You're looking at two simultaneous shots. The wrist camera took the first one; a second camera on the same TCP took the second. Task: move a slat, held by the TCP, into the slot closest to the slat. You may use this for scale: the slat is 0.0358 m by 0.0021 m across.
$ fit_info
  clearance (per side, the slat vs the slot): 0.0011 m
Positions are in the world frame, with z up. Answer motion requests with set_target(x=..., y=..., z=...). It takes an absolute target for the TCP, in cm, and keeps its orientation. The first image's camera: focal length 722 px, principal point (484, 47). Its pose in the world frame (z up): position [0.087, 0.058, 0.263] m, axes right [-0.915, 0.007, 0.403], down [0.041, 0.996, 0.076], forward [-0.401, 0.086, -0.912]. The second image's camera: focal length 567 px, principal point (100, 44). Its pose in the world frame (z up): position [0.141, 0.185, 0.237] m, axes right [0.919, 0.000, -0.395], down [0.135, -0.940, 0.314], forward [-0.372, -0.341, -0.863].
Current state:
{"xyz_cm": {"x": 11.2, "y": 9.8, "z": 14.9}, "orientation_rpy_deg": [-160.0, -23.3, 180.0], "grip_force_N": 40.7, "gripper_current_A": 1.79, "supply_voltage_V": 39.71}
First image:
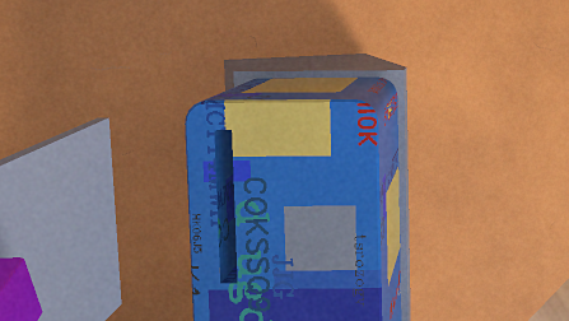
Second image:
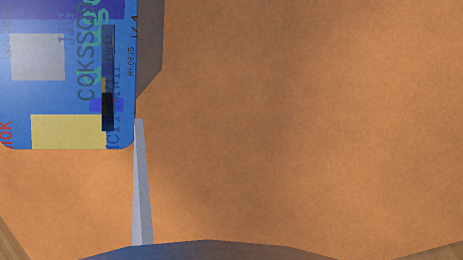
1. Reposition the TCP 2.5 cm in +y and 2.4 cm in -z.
set_target(x=11.2, y=12.3, z=12.5)
